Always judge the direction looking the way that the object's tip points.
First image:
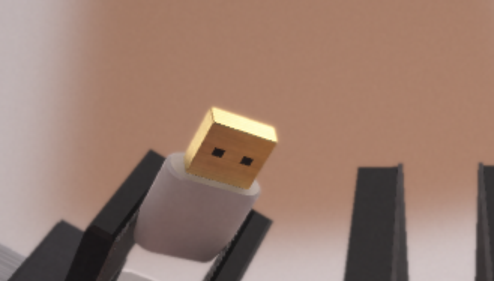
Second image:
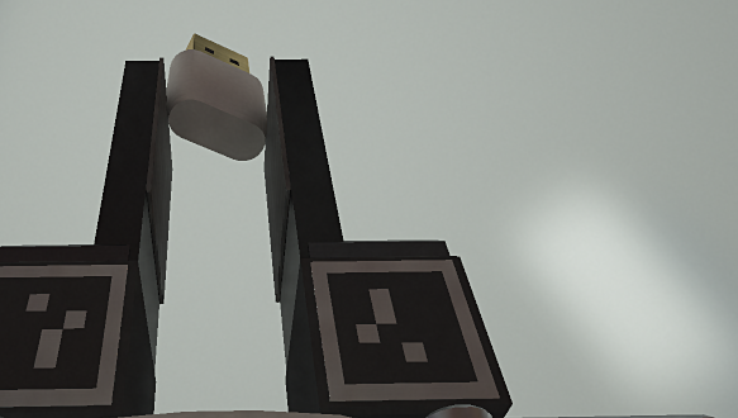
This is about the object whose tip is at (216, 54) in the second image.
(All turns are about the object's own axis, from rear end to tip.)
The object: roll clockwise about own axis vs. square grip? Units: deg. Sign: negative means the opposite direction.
26.6
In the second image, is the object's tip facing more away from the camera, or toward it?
Away
